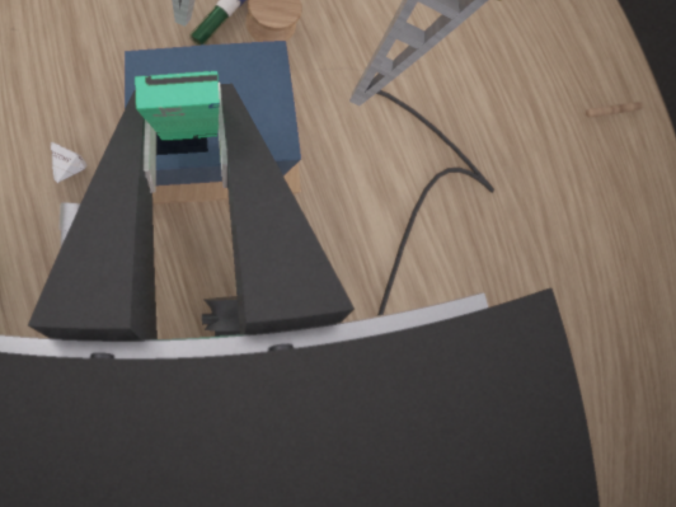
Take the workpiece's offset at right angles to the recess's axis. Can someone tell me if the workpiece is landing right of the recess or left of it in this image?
It's landing right of it.

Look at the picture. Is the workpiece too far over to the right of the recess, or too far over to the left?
right

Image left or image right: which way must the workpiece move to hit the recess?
Image left

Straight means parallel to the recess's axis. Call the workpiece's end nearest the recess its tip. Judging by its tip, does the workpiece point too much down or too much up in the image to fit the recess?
up

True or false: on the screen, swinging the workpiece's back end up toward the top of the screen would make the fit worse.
False

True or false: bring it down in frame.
True
